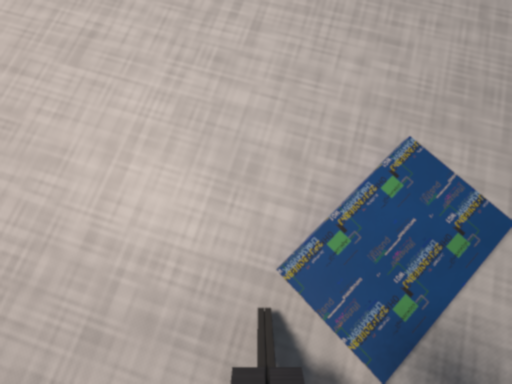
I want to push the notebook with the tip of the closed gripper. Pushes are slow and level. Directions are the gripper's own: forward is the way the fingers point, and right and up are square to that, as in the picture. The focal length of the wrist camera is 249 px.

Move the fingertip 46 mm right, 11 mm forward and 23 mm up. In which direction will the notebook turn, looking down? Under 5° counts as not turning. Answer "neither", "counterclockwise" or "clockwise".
neither

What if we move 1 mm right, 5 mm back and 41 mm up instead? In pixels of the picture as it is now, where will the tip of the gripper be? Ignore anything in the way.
(265, 268)

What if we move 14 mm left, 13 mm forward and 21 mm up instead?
(242, 281)

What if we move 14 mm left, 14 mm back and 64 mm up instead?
(237, 236)

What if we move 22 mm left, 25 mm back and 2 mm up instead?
(224, 352)
